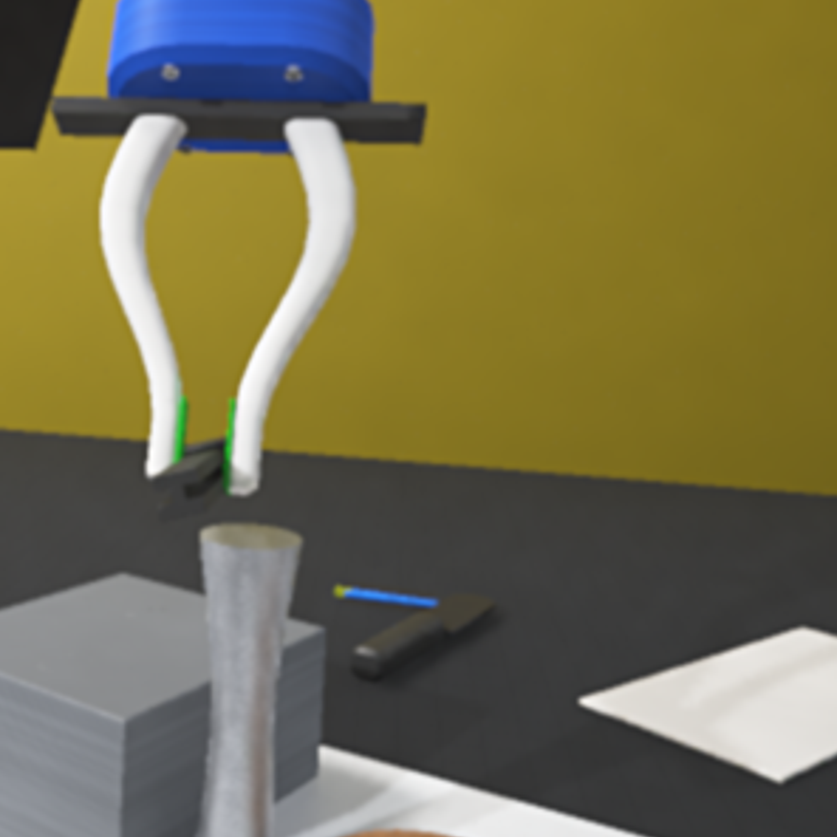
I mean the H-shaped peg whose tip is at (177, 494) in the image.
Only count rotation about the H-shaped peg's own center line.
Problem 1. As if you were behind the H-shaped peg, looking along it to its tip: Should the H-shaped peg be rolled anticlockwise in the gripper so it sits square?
Yes
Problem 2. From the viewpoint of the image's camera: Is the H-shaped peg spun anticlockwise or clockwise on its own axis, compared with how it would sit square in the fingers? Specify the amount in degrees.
Anticlockwise, 16.5 degrees
